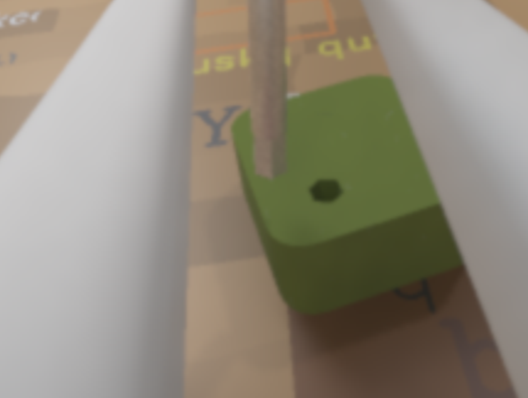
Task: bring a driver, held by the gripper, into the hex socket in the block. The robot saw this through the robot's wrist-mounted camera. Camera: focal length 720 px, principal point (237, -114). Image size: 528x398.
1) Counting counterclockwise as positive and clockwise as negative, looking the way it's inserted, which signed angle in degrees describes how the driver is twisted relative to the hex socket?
-11°
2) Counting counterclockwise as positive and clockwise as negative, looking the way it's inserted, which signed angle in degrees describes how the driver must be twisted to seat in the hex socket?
11°
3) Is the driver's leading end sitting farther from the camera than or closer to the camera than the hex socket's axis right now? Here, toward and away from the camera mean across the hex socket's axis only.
Closer
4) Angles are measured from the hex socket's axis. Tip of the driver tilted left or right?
Left
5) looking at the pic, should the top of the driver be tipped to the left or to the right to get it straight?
left
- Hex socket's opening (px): (325, 190)
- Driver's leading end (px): (270, 168)
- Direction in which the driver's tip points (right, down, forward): [0.03, 0.95, 0.30]
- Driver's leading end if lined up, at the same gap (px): (320, 154)
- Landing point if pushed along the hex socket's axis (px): (277, 204)
